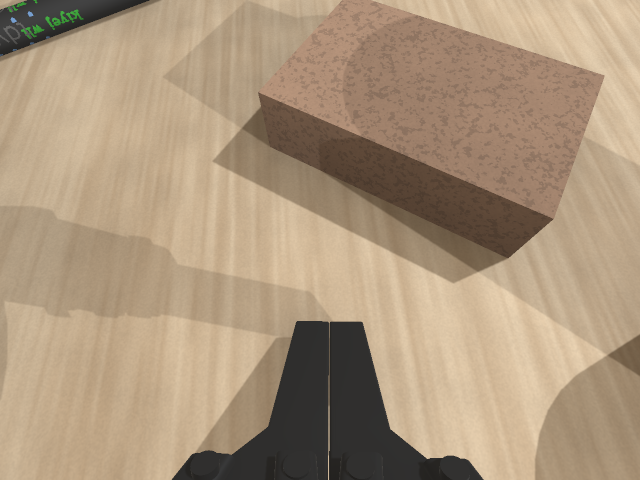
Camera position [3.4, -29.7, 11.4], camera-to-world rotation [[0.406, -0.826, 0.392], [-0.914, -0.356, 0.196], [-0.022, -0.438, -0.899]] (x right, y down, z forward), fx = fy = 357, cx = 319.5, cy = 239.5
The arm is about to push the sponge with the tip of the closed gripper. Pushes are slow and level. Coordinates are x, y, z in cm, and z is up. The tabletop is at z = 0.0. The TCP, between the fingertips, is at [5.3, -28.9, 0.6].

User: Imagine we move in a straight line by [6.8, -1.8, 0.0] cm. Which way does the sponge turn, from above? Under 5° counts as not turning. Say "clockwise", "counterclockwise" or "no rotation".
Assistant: counterclockwise
